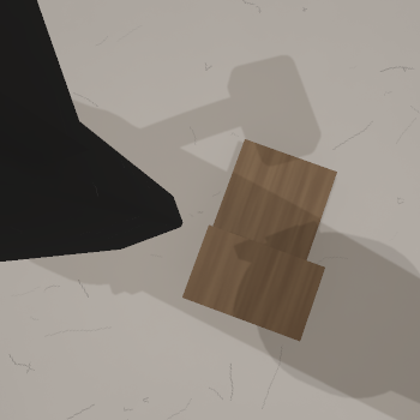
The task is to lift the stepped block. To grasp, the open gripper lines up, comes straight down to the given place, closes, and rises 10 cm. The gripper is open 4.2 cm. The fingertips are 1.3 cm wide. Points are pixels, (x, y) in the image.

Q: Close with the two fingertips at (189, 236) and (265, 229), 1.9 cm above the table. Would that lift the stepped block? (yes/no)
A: no
